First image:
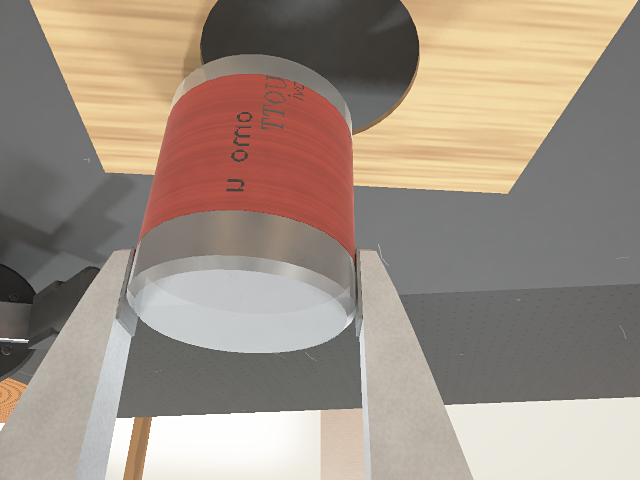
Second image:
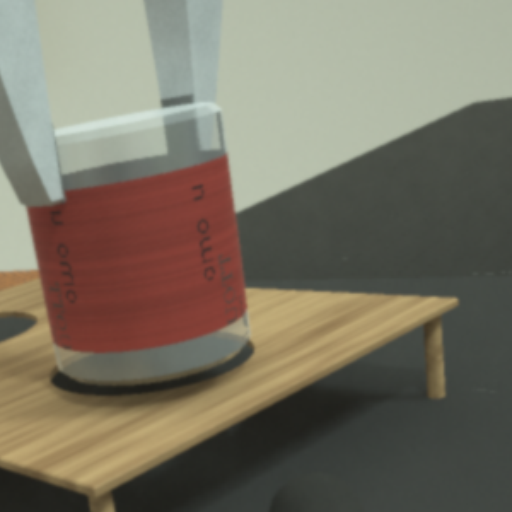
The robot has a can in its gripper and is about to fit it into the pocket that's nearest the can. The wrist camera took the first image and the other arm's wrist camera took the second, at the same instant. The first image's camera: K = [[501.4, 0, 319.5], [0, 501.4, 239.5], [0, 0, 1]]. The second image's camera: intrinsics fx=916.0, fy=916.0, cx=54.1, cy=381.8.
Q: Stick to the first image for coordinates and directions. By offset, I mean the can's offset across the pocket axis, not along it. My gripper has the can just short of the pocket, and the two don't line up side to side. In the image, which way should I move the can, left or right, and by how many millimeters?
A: Right, 12.6 mm
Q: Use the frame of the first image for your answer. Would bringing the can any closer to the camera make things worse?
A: No
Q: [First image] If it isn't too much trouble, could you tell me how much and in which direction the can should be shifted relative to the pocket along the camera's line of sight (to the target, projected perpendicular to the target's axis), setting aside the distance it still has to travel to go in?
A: 15.3 mm toward the camera
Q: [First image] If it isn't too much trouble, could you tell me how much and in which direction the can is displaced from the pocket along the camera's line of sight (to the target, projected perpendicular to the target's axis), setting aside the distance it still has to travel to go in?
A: 15.3 mm away from the camera
